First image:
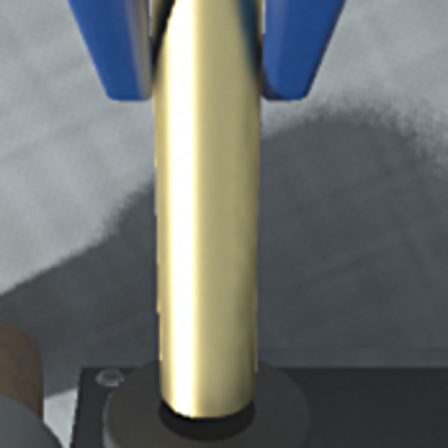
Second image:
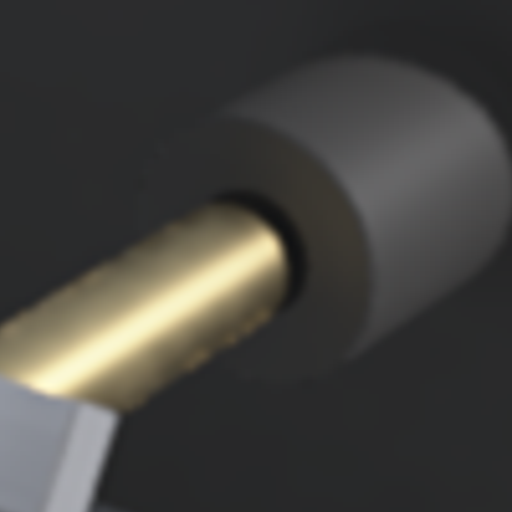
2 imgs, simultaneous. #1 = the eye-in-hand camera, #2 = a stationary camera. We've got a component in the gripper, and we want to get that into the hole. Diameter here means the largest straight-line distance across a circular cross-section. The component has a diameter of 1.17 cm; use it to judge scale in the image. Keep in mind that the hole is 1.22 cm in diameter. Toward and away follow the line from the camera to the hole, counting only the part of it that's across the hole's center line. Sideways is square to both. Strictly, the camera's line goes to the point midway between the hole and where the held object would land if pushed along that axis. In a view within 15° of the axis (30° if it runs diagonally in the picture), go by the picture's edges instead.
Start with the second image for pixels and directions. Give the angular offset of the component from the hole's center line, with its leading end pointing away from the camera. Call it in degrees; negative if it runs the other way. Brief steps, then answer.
If it were straight, the component would be seen about 39° from end-on
It's seen about 39° from end-on
Its back end leans 39 - 39 = 0°
So: 0

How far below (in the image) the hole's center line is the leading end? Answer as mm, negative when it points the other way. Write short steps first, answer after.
Leading end at [230, 264], hole at [252, 252]
Gap along the axis ≈ 3.5 mm
Pushed straight in, it lands at [250, 251]
Its miss has a component of 0.9 px up in the image
Scale that way ≈ 10.98 px/mm
Offset = 0.9 / 10.98 = 0.1 mm
So: -0.1
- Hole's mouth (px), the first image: [206, 409]
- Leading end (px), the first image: [208, 387]
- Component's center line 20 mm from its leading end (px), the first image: [207, 249]
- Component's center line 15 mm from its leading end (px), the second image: [139, 321]
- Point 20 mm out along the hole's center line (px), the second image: [131, 327]
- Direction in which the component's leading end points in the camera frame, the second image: [0.57, -0.23, 0.78]
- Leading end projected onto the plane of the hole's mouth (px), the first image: [208, 409]

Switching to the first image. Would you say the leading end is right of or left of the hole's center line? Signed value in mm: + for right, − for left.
0.1
